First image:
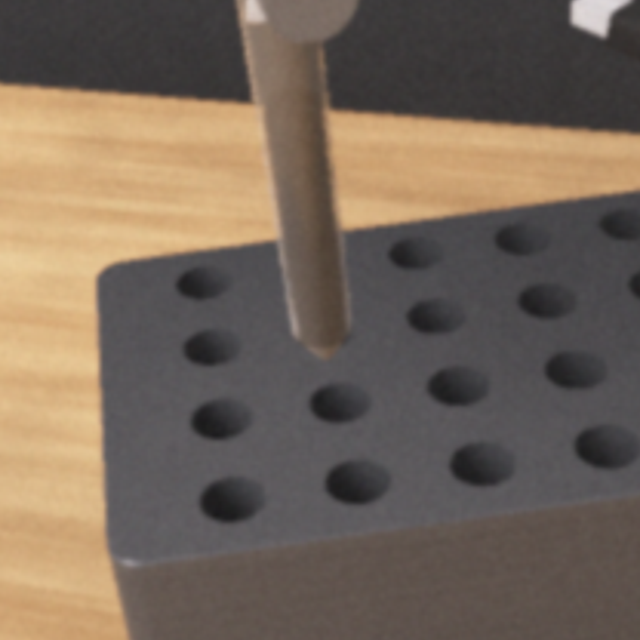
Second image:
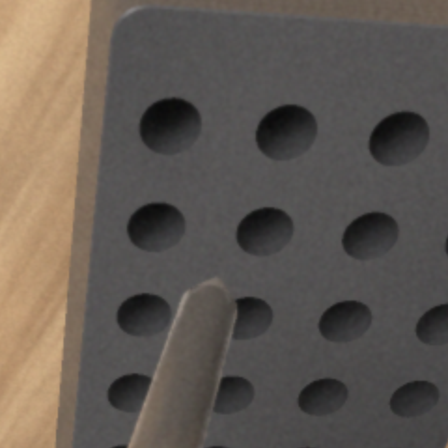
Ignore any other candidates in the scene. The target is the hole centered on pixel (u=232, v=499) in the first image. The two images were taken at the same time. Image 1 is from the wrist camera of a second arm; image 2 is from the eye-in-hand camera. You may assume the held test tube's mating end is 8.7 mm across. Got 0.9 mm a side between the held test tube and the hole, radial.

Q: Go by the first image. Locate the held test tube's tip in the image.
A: (326, 353)

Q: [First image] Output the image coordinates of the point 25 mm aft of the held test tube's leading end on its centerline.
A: (312, 253)

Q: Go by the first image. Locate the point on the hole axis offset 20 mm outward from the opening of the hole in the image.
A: (217, 400)

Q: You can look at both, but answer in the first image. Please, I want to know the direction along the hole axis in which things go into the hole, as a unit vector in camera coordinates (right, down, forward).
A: [0.09, 0.73, 0.68]

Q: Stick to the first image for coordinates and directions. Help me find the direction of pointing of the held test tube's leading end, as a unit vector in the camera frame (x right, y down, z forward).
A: [0.10, 0.46, 0.88]

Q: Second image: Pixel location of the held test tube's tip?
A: (216, 283)

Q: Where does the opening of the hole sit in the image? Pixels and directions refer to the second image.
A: (170, 126)

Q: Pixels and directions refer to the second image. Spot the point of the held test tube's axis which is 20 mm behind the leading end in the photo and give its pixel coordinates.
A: (194, 354)

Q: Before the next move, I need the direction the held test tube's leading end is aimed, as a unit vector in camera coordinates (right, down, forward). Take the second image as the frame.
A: [0.24, -0.48, 0.84]

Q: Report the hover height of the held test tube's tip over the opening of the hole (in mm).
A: 20.4

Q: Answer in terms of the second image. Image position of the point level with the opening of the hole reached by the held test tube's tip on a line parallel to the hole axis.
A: (197, 216)

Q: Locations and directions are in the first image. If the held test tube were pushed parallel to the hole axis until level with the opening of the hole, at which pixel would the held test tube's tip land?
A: (334, 454)

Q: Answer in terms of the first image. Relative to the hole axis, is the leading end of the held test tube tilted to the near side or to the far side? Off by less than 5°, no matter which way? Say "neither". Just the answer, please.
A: far side

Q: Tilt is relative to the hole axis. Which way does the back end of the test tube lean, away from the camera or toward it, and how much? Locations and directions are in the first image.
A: Toward the camera, 18.7 degrees.

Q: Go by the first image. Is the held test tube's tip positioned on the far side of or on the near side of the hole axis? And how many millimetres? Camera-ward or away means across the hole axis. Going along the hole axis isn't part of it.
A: 7.7 mm to the far side

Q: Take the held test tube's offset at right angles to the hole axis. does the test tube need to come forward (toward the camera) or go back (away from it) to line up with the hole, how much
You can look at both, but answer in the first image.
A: forward, 7.7 mm

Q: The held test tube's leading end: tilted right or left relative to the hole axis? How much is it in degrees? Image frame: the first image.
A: 2.5° right

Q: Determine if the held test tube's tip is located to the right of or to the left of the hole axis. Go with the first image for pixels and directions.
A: right

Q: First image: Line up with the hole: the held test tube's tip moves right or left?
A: left

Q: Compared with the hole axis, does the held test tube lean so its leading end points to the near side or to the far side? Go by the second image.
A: far side

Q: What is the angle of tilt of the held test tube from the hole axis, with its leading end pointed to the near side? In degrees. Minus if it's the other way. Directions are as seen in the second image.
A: -9.9
